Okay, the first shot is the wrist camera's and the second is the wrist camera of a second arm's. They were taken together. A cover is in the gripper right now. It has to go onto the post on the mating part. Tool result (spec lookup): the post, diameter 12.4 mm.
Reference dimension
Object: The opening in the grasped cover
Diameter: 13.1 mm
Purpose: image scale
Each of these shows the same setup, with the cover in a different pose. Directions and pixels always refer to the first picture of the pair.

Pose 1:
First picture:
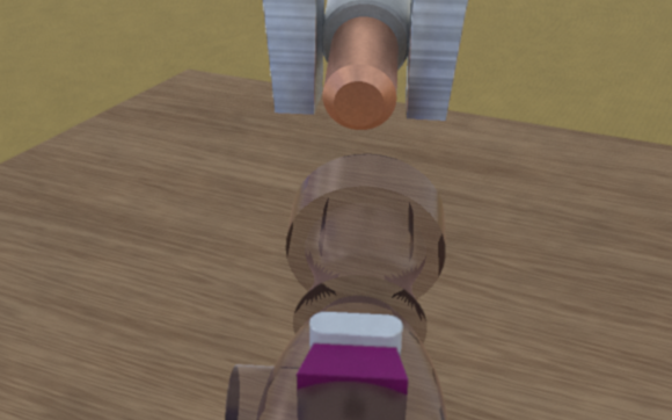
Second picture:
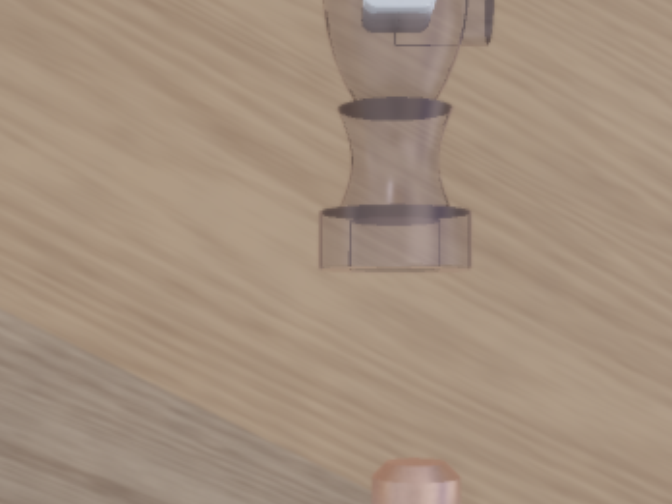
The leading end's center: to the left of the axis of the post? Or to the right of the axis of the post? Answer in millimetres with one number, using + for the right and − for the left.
2.9
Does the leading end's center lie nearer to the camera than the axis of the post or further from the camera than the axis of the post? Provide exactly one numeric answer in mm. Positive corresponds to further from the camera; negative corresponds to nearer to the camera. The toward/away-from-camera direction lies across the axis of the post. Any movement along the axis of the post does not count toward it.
3.2
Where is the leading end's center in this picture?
(368, 217)
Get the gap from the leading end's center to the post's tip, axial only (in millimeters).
26.9 mm

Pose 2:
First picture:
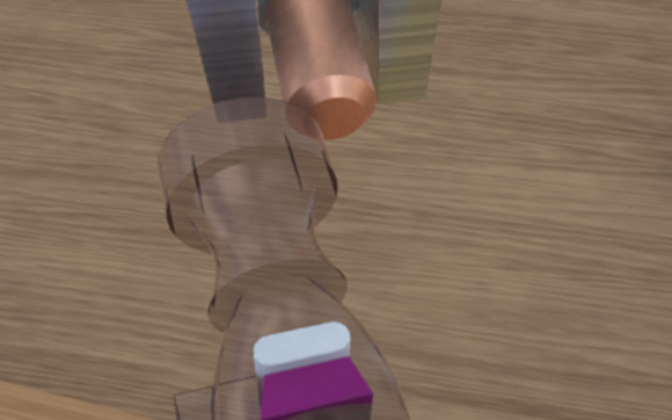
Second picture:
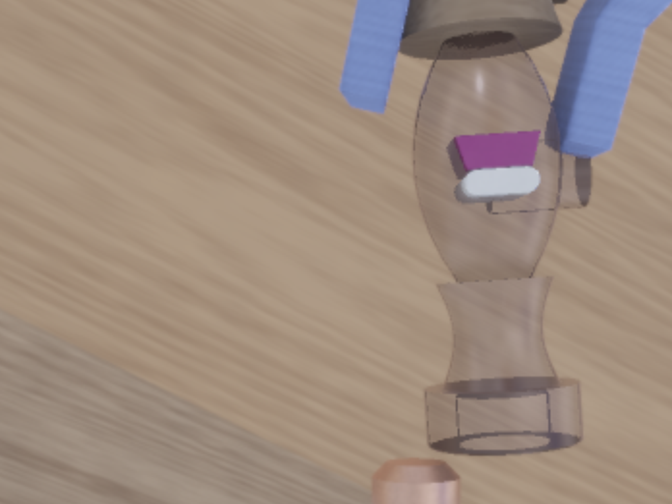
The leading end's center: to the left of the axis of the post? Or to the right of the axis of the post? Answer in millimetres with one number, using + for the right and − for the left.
-12.9
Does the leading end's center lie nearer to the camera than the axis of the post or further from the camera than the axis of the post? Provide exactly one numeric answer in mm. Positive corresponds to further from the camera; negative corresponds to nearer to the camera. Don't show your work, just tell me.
0.9
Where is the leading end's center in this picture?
(241, 155)
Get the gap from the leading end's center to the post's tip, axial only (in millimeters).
2.4 mm

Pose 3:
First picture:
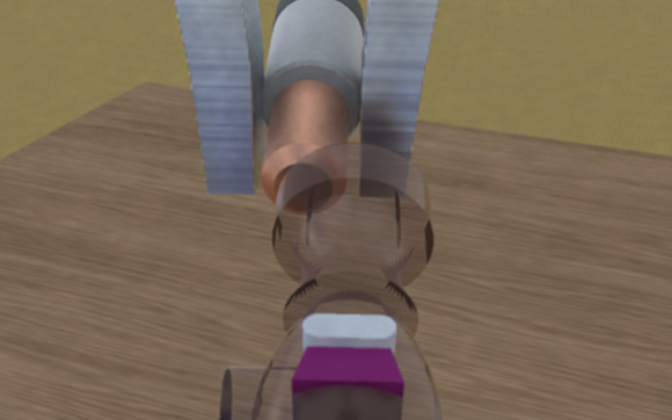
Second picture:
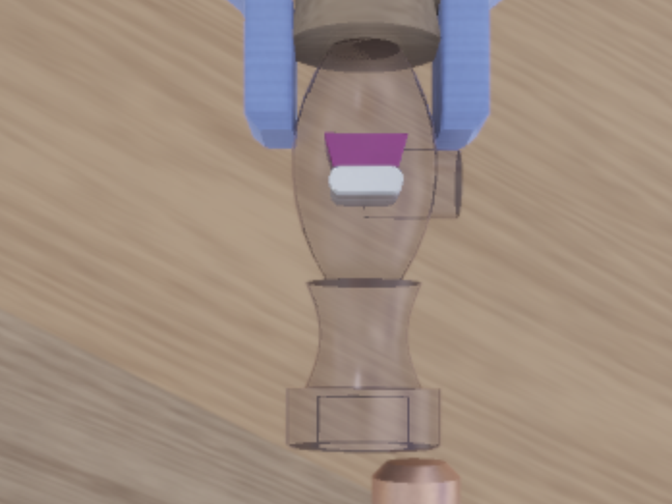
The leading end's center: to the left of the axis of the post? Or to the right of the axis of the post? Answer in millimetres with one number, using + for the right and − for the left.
7.4
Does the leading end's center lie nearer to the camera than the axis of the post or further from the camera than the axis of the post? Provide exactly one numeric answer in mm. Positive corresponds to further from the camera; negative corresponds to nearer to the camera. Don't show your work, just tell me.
1.1
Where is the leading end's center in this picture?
(354, 205)
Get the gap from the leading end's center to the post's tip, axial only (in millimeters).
2.0 mm
